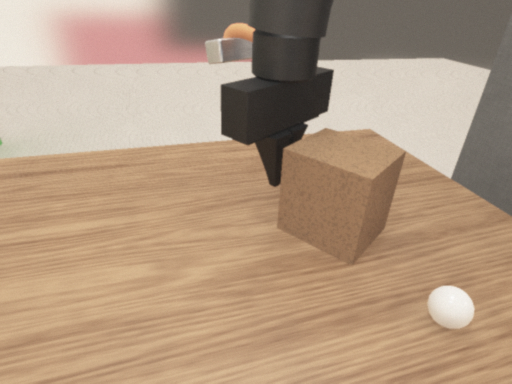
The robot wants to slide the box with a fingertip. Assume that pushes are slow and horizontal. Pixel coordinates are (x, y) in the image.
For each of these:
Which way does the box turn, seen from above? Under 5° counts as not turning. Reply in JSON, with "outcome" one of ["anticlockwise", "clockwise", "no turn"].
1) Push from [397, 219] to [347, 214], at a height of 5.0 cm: {"outcome": "clockwise"}
